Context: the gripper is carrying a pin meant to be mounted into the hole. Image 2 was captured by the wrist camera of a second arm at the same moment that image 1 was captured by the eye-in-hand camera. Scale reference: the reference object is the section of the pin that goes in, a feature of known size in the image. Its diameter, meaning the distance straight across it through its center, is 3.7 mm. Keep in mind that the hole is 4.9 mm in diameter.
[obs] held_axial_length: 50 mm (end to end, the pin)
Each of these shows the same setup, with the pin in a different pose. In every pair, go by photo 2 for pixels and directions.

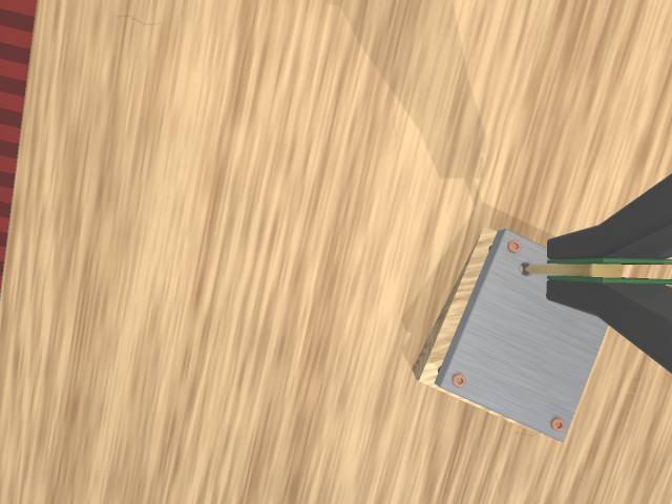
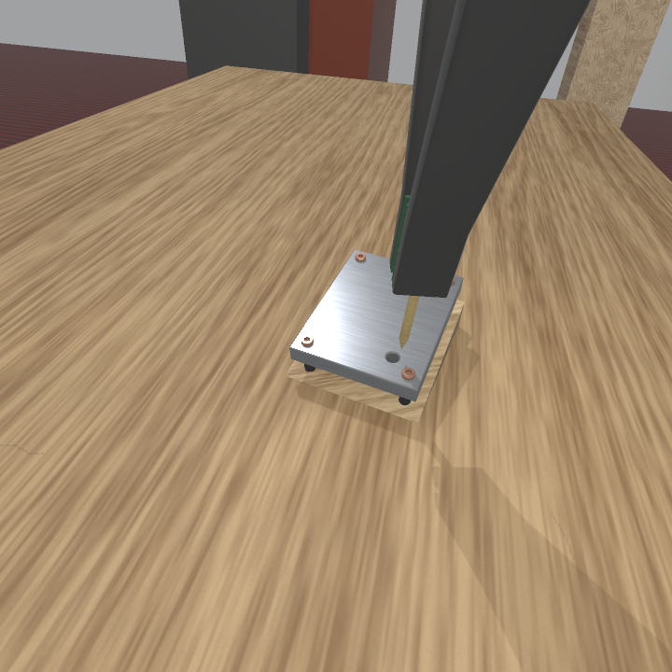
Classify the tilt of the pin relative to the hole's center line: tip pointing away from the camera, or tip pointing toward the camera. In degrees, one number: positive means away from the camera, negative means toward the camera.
-4

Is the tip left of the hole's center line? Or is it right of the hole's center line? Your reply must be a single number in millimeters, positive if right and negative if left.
3.0
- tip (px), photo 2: (401, 347)

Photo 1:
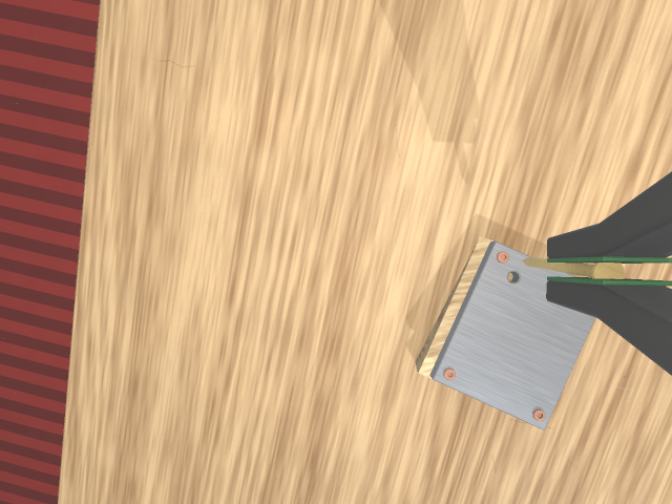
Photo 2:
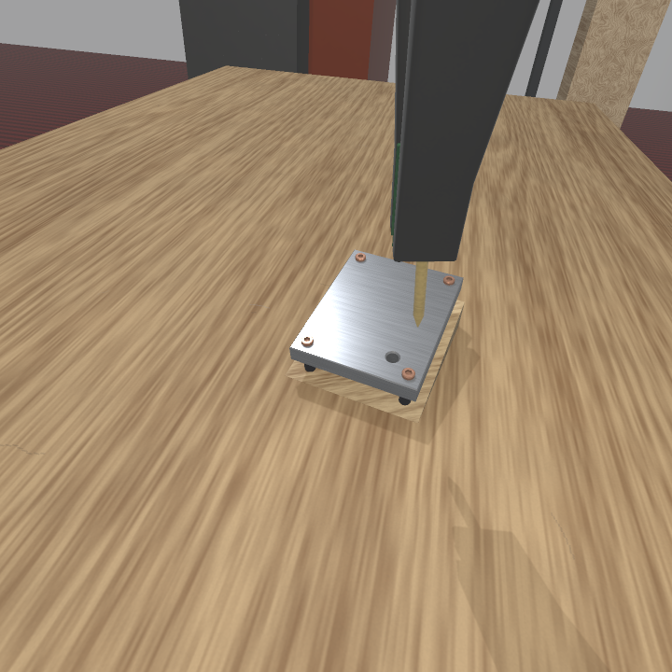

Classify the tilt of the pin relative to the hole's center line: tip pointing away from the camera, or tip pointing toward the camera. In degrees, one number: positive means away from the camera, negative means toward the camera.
-4

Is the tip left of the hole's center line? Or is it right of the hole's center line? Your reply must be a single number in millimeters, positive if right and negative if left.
7.8
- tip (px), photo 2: (417, 326)

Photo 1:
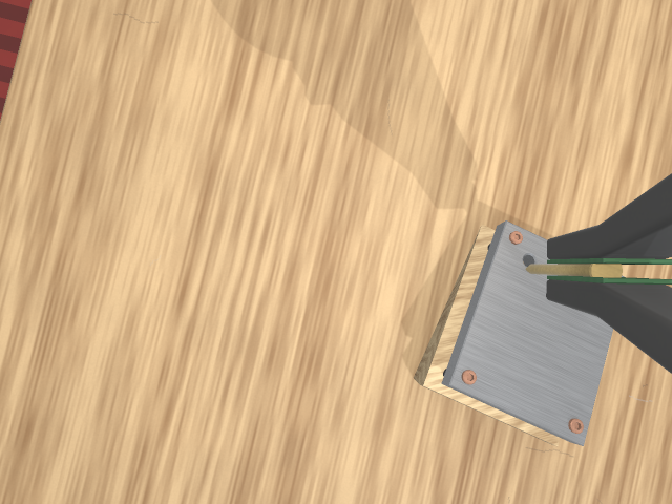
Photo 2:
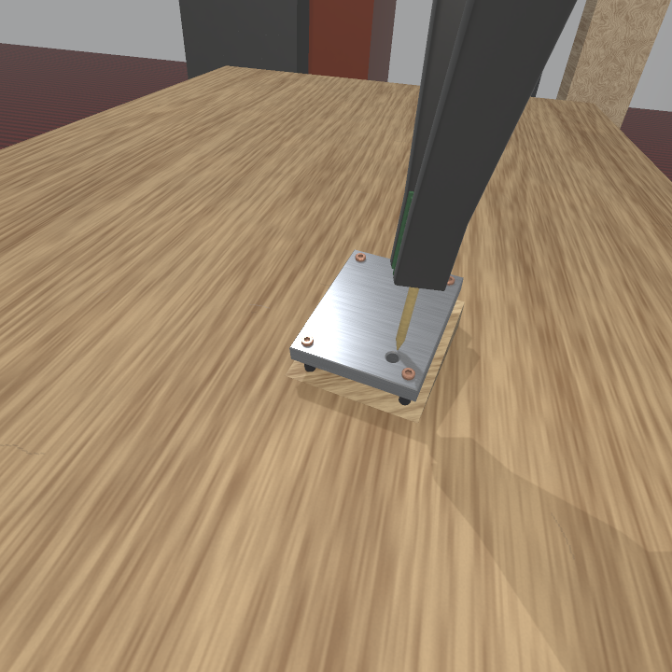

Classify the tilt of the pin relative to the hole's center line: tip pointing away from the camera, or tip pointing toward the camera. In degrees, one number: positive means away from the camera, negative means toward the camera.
-13

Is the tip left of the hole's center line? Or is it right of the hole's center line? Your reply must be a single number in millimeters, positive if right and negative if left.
1.6
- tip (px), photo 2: (397, 350)

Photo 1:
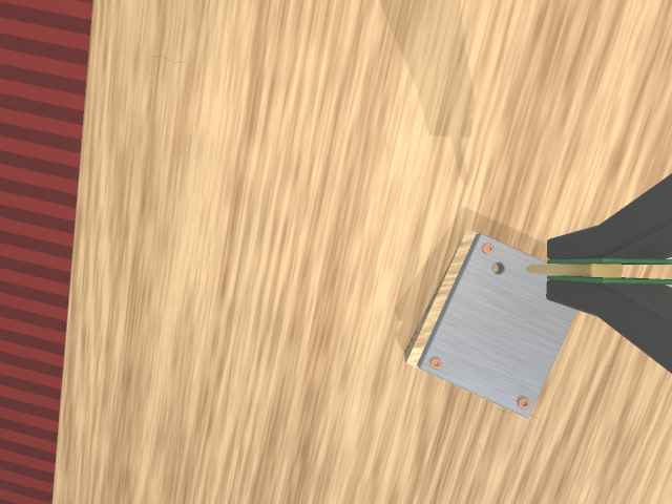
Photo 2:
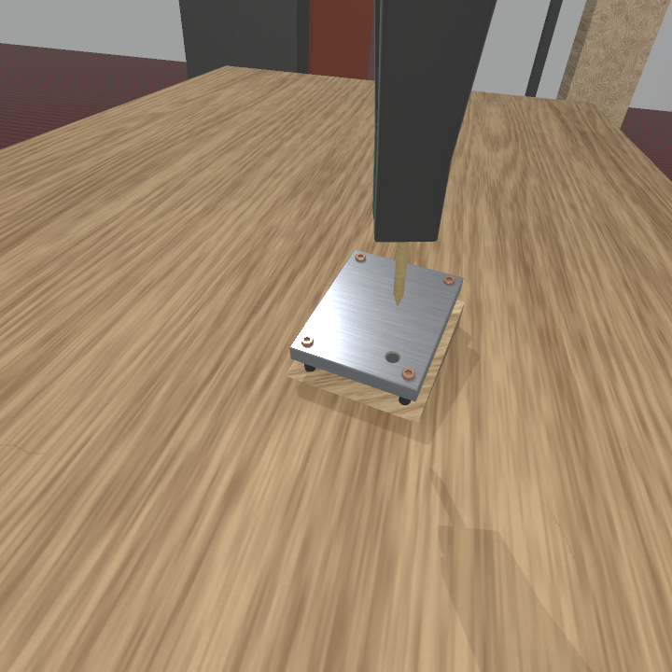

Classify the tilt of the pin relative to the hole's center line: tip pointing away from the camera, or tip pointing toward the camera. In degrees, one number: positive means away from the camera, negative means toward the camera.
0

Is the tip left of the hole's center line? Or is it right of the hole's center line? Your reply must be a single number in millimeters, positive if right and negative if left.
0.0
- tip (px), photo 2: (397, 305)
